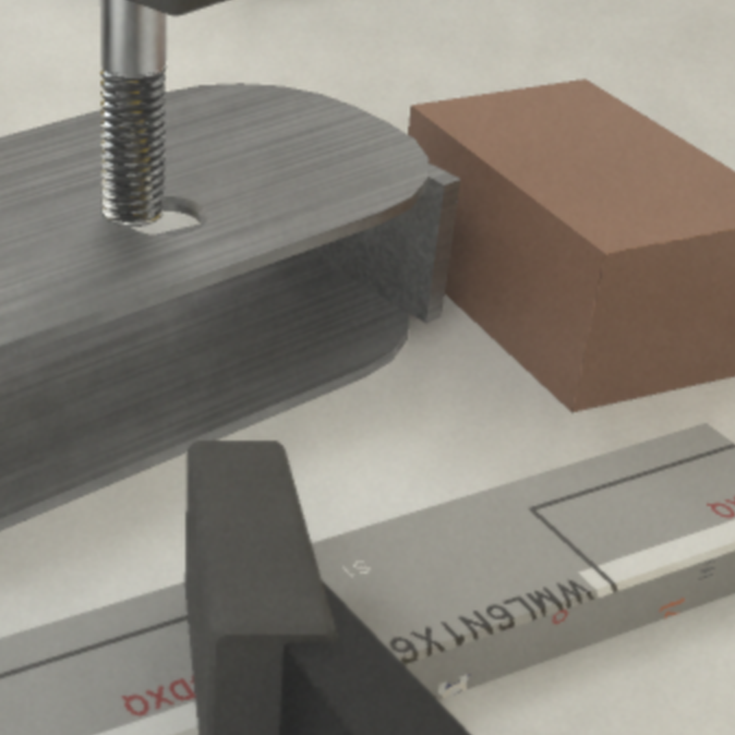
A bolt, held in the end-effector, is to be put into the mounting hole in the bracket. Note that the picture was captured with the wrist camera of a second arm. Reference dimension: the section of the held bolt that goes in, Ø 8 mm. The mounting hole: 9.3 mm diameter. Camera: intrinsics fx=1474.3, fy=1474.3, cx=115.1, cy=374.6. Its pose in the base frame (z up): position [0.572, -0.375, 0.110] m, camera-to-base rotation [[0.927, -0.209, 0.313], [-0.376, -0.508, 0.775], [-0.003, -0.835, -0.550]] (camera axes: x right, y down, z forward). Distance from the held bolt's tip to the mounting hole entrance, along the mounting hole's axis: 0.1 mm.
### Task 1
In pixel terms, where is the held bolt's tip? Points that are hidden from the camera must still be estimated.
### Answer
[132, 213]

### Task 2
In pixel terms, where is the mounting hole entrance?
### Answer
[165, 215]

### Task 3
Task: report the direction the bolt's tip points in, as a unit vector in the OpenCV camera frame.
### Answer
[0.00, 0.84, 0.55]

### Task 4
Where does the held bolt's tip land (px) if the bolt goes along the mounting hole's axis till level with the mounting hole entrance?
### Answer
[132, 214]

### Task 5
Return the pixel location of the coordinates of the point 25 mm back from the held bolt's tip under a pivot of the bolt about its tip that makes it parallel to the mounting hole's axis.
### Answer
[133, 19]

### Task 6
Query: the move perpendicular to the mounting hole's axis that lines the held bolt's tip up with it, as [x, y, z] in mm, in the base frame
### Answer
[3.7, -1.8, 0.0]

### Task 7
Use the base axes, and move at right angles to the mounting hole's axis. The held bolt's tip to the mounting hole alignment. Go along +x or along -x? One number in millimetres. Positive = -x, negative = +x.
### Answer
-3.7

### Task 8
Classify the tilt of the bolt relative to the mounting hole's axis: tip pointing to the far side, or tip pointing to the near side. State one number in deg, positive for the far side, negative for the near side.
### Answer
0
